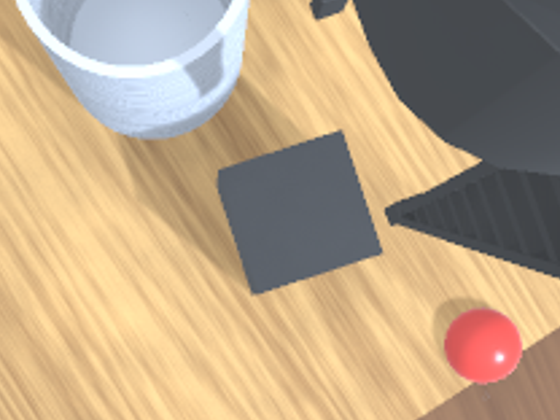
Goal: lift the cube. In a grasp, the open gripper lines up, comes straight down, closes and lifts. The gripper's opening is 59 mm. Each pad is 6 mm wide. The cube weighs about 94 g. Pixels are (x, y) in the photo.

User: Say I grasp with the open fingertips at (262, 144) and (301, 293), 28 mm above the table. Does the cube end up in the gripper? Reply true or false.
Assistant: true
